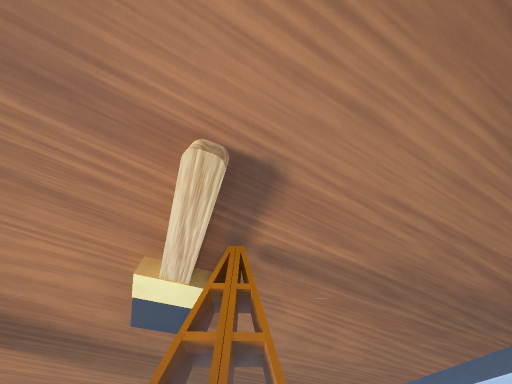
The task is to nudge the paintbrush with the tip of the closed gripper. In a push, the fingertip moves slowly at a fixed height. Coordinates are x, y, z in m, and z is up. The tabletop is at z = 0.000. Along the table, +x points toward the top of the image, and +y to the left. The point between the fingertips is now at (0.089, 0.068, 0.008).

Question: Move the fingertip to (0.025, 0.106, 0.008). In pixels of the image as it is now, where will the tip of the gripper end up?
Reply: (190, 312)

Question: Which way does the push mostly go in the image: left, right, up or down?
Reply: down

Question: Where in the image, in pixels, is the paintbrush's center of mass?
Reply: (175, 277)

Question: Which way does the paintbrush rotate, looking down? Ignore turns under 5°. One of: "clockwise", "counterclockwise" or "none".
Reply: clockwise
